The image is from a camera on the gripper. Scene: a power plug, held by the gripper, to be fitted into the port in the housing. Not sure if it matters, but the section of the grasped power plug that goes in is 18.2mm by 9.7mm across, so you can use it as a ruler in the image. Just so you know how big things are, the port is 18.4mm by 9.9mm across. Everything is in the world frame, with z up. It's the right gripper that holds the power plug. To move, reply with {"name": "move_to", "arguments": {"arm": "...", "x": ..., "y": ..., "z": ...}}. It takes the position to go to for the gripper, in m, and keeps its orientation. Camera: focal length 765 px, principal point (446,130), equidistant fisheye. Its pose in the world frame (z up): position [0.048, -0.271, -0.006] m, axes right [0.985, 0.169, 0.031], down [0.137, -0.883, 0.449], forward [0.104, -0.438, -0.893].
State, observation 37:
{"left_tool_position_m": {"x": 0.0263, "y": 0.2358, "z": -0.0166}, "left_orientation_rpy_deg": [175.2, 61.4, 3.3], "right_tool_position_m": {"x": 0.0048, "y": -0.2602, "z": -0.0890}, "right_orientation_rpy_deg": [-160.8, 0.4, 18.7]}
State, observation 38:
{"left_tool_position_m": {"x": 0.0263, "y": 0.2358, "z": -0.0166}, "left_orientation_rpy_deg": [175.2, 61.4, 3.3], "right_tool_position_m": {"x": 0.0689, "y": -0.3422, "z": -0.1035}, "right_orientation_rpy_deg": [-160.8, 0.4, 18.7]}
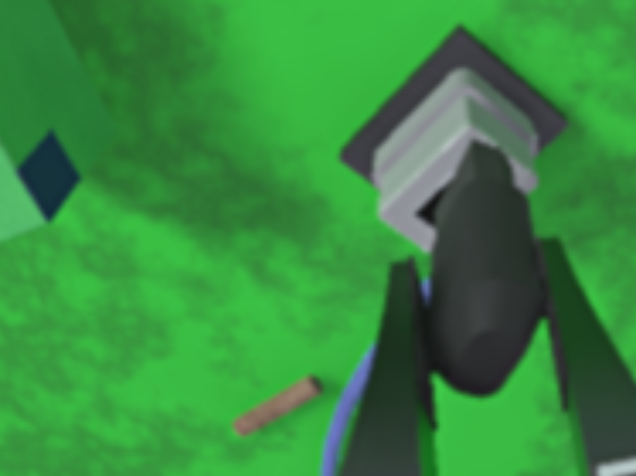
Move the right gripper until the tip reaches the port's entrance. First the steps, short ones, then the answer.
Now at {"x": 0.0689, "y": -0.3422, "z": -0.1035}
Move by {"x": -0.0009, "y": -0.0115, "z": -0.0122}
x: 0.0689 - 0.0009 = 0.0680
y: -0.3422 - 0.0115 = -0.3537
z: -0.1035 - 0.0122 = -0.1157
=> {"name": "move_to", "arguments": {"arm": "right", "x": 0.0680, "y": -0.3537, "z": -0.1157}}
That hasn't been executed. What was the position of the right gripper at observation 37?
{"x": 0.0048, "y": -0.2602, "z": -0.0890}
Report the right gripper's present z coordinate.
-0.1035 m
